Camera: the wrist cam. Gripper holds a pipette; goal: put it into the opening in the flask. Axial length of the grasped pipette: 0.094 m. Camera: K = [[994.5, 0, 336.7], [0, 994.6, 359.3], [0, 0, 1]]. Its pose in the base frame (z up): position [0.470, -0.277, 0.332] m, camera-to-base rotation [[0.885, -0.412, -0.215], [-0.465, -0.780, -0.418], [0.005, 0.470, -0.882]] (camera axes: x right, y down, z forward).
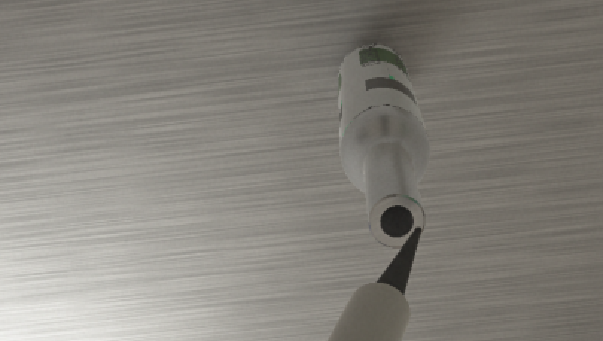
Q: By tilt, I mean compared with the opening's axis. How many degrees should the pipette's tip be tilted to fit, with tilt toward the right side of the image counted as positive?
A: -14°
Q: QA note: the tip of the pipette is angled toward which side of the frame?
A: Right
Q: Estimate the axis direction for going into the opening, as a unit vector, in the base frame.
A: [0.00, 0.00, -1.00]
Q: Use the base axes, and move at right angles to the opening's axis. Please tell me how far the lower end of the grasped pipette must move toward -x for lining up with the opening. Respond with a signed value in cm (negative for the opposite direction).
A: 0.4
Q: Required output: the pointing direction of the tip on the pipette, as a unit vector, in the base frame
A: [0.23, -0.10, -0.97]
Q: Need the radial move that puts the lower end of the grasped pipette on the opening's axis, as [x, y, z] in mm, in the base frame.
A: [-3.9, 0.9, 0.0]
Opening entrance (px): (396, 221)
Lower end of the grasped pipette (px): (418, 229)
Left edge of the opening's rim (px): (380, 225)
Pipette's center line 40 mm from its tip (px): (376, 316)
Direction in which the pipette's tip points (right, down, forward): [0.24, -0.47, 0.85]
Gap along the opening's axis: 0.8 cm
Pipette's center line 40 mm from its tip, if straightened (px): (437, 315)
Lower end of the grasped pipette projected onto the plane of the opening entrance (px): (415, 216)
